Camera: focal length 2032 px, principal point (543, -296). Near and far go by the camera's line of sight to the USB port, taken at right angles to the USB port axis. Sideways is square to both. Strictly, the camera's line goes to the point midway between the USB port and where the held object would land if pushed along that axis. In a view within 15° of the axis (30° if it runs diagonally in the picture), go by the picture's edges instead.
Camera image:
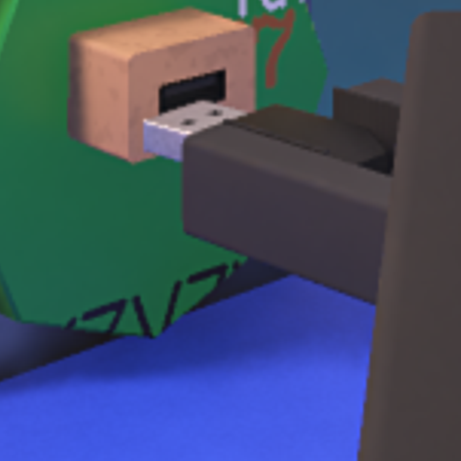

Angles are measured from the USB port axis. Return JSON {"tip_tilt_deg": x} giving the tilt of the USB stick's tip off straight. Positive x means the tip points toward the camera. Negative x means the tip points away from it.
{"tip_tilt_deg": 5.9}
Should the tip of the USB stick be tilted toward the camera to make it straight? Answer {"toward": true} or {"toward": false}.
{"toward": false}
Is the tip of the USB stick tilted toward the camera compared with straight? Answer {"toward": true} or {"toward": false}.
{"toward": true}
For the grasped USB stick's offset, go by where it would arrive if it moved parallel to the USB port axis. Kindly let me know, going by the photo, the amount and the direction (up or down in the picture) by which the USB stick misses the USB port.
Down, 5.2 mm
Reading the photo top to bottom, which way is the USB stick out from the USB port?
Toward the bottom
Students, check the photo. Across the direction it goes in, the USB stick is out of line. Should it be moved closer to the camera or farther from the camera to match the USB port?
Farther
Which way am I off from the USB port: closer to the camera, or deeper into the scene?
Closer to the camera.
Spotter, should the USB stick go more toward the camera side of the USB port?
No
